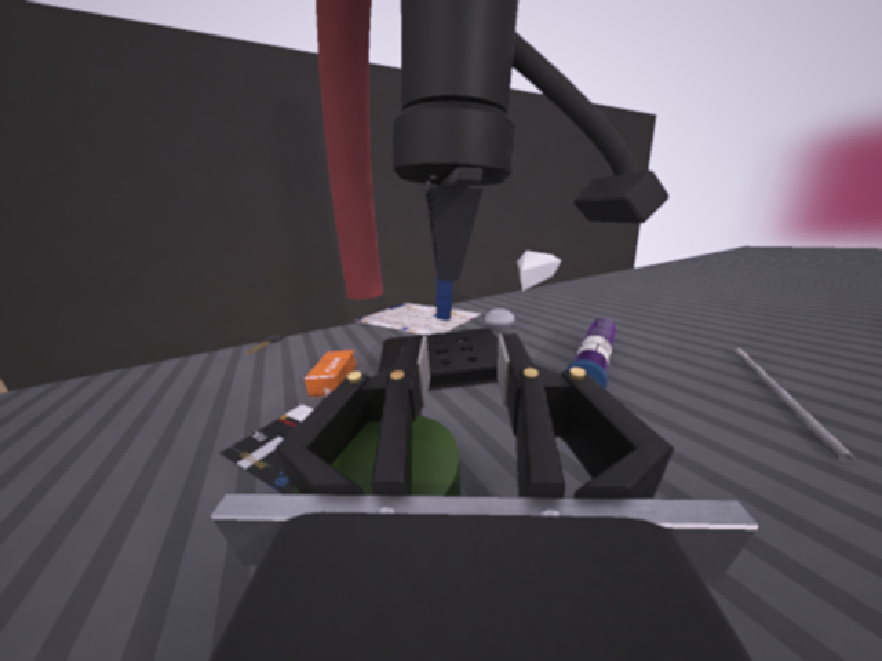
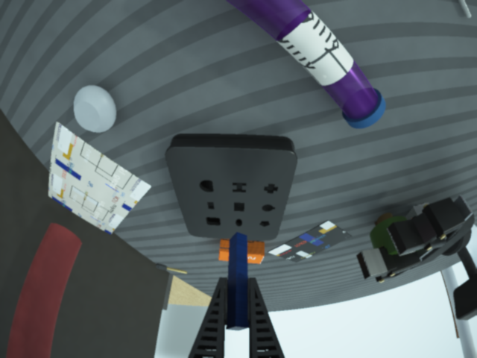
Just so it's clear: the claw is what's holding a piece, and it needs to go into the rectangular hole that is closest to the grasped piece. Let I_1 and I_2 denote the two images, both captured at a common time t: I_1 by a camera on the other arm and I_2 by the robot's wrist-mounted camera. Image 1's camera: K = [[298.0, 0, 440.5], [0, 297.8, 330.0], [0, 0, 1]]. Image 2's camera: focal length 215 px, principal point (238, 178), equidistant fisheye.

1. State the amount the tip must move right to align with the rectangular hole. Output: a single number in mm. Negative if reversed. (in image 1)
-3

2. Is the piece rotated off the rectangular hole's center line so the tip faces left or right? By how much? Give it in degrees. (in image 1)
Left, 6 degrees

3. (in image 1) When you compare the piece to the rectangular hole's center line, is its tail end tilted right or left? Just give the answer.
Right

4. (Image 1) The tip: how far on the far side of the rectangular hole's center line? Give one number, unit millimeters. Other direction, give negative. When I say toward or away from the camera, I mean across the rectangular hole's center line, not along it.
0

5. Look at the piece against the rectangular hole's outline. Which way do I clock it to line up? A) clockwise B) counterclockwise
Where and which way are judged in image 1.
B

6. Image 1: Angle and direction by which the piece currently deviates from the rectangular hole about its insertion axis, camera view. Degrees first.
30° clockwise

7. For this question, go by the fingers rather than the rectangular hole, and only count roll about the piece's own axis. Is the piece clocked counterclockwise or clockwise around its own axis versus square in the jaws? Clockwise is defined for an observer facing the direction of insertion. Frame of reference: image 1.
Clockwise
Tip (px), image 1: (443, 318)
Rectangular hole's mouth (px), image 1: (441, 351)
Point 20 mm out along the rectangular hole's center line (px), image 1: (440, 328)
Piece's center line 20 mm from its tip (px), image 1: (444, 294)
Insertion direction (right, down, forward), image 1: [0.06, 0.94, 0.33]
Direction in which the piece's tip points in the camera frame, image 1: [-0.03, 0.93, 0.36]
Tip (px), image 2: (238, 237)
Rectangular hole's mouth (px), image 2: (239, 207)
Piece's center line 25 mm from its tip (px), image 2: (237, 271)
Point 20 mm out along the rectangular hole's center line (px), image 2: (237, 229)
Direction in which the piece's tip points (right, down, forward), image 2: [0.01, -0.63, 0.77]
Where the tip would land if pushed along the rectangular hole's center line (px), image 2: (240, 204)
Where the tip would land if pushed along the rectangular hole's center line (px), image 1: (445, 351)

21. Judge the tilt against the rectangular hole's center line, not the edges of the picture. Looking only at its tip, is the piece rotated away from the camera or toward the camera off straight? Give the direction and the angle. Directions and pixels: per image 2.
Away from the camera, 5°

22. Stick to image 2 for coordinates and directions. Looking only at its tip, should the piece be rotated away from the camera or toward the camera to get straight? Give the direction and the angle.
Toward the camera, 5°
